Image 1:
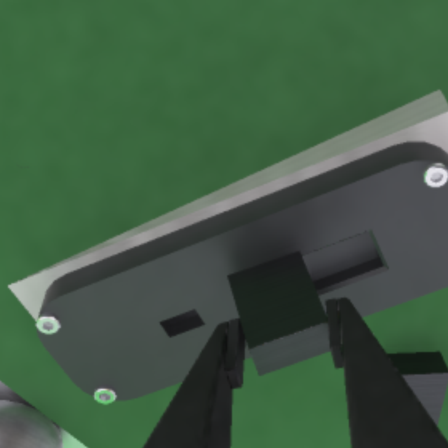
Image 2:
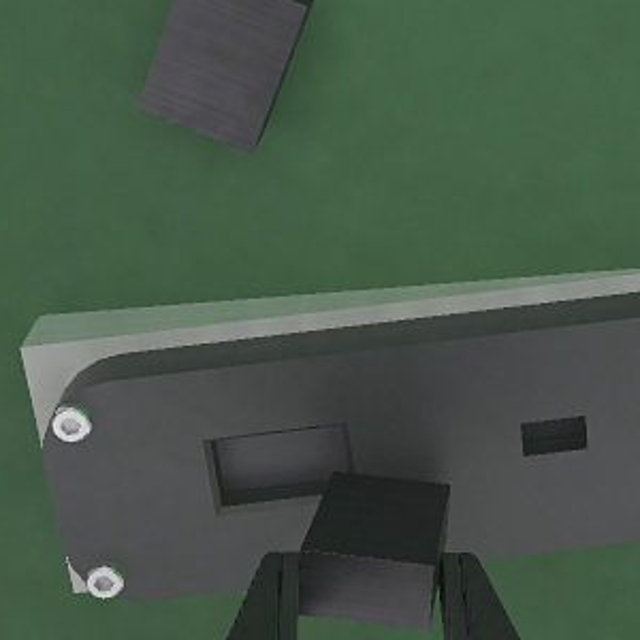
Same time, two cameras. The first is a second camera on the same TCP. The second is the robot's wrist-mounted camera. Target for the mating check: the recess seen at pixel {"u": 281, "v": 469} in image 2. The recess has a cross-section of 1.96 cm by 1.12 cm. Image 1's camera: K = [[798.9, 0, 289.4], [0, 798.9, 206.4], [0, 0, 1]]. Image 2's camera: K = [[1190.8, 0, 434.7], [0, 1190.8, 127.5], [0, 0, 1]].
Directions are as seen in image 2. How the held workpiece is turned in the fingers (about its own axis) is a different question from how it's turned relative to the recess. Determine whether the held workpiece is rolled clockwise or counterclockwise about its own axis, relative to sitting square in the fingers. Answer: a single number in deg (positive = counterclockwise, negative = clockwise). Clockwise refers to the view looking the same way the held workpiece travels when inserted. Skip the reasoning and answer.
-1
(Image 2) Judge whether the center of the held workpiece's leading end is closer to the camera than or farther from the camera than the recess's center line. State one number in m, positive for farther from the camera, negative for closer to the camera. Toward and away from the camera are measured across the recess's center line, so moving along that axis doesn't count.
0.0040
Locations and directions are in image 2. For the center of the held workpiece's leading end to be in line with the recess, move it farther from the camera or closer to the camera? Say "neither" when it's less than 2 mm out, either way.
Closer
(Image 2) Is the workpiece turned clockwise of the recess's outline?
Yes.
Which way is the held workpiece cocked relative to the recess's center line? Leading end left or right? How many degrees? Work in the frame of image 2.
Right, 10°
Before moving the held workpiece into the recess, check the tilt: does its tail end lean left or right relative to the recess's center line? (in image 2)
Left
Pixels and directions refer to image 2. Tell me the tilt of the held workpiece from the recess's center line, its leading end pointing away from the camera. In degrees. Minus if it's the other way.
7
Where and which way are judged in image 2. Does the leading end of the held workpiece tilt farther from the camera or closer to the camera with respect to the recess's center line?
Farther
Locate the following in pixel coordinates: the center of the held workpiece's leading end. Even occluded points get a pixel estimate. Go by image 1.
(267, 276)
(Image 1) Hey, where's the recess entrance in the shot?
(338, 265)
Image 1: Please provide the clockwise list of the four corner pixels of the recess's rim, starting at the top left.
(290, 262), (368, 233), (384, 268), (308, 296)
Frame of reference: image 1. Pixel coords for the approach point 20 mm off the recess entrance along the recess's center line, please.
(348, 322)
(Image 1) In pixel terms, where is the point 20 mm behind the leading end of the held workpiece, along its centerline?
(289, 338)
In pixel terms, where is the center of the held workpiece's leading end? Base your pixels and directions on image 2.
(389, 506)
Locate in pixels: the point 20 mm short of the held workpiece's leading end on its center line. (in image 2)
(368, 577)
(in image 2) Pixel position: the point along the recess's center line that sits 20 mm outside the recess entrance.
(271, 553)
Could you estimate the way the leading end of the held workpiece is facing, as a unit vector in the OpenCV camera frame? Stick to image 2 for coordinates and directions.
[0.10, -0.15, 0.98]
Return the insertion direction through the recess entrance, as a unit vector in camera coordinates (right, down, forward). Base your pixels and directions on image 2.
[-0.06, -0.28, 0.96]
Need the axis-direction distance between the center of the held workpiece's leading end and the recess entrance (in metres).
0.0031 m
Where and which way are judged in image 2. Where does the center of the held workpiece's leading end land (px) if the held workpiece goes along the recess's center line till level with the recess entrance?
(389, 494)
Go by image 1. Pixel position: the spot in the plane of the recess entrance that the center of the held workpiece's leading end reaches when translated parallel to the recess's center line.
(267, 268)
